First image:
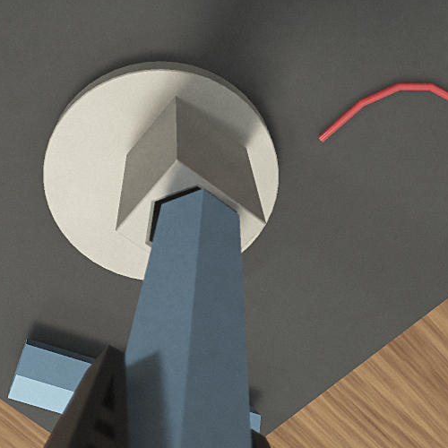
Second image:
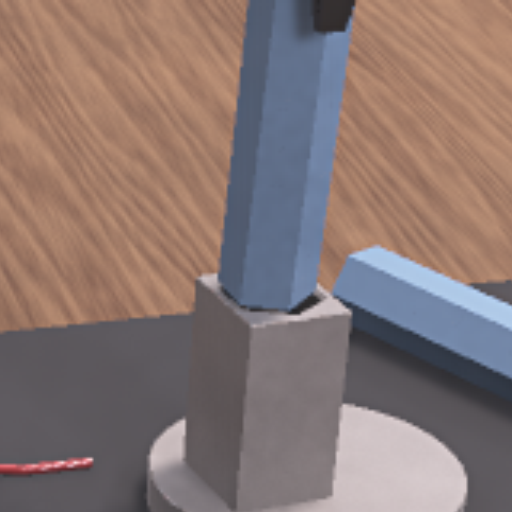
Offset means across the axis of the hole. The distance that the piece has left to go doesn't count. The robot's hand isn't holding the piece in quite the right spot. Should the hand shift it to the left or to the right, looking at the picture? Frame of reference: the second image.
It should shift it to the right.
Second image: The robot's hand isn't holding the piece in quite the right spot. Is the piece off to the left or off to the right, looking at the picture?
It's off to the left.
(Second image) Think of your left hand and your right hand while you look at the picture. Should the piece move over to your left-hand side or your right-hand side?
It should move over to the right-hand side.
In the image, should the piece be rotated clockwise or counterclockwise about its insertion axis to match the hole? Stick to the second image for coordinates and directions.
clockwise
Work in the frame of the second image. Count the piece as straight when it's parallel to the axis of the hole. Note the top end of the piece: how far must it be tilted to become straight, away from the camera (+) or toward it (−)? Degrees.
8°
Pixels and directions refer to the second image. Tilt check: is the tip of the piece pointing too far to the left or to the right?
left
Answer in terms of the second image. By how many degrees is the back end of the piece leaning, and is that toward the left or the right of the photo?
2°, toward the right.
